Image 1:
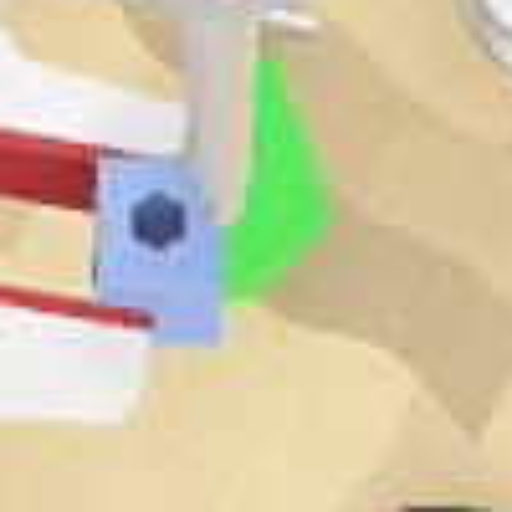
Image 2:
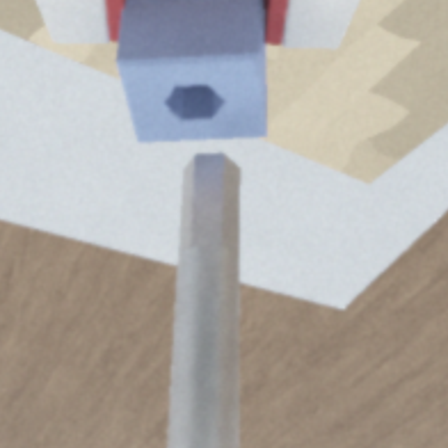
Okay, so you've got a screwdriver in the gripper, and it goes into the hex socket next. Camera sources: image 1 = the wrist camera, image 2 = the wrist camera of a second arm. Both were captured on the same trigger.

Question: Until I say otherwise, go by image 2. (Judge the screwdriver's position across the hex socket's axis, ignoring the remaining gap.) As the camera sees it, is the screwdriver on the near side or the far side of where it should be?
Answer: the far side

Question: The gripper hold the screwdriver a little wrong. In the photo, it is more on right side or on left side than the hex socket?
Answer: Right side

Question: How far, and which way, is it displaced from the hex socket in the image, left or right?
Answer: 2 mm right

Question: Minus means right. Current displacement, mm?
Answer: -2 mm
